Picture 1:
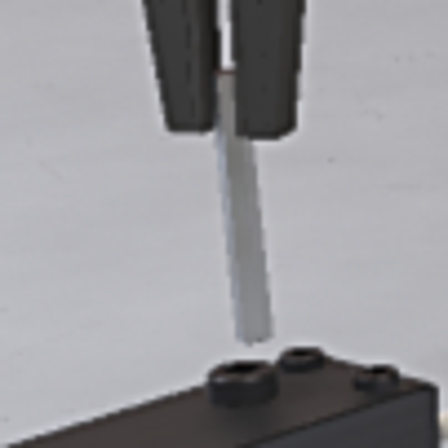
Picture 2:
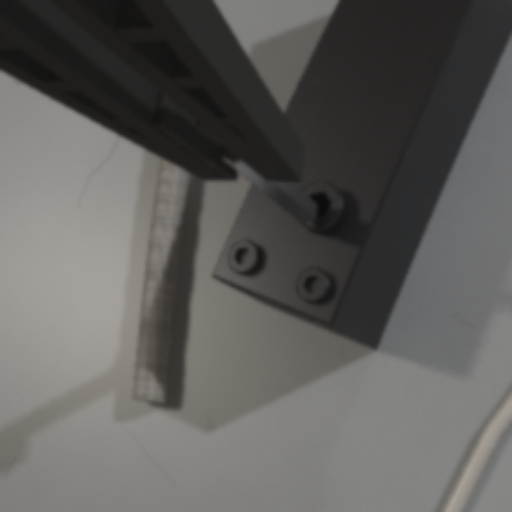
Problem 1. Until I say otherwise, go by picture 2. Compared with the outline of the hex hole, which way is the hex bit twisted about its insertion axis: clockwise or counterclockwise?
It's twisted counterclockwise.

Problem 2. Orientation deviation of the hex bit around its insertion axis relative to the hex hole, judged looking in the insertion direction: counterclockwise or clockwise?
counterclockwise

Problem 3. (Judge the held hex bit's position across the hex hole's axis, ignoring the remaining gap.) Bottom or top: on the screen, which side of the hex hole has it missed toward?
bottom

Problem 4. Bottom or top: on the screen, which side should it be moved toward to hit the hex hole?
top

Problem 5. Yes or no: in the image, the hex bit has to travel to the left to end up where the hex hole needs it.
No

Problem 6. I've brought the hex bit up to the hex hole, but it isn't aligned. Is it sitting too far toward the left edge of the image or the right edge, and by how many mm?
The left edge, 1.0 mm

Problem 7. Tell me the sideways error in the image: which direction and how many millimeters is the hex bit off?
Left, 1.0 mm

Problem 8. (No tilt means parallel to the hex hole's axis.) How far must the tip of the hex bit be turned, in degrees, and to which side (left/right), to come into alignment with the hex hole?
3 degrees, right

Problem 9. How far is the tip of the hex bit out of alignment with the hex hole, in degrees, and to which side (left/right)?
3 degrees, left
